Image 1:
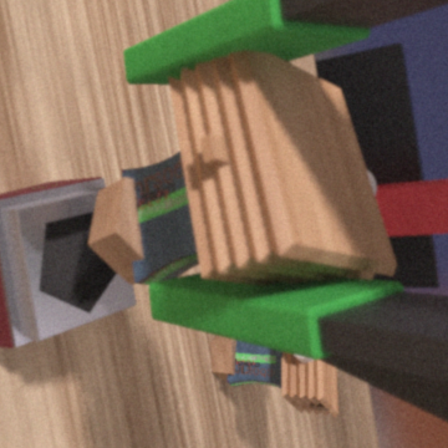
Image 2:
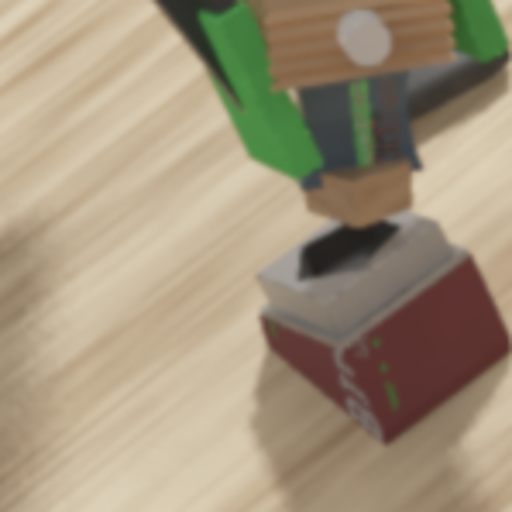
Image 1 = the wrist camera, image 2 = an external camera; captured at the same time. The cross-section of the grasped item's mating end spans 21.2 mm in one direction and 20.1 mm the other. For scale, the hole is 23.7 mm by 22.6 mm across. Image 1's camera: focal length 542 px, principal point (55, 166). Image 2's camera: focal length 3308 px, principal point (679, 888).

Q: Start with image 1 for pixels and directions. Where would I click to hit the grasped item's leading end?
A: (122, 235)

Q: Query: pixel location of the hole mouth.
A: (80, 259)

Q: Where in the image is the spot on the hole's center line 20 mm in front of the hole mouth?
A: (137, 267)

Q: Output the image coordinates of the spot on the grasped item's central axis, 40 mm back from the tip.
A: (281, 169)

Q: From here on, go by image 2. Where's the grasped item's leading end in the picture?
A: (361, 203)

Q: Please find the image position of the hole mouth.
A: (345, 247)

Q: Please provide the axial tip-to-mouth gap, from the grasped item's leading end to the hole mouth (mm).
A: 9 mm

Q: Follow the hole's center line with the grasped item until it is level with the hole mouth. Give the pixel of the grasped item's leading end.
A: (379, 240)

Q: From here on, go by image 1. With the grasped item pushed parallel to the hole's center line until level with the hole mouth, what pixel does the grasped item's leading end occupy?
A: (99, 234)

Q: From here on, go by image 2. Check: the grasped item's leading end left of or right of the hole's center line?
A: Right

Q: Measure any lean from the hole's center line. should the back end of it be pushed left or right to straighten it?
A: left

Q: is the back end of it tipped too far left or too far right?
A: right

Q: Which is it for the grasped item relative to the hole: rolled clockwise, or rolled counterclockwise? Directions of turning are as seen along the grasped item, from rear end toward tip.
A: Clockwise

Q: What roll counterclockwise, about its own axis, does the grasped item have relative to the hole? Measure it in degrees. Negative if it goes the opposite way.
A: -19

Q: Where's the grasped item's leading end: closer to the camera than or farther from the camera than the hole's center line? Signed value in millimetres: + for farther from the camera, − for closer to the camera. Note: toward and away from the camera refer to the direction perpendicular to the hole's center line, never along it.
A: -4

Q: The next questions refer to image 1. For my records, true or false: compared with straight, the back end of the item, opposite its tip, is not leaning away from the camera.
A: False

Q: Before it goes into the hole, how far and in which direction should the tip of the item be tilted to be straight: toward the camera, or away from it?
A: 4° away from the camera
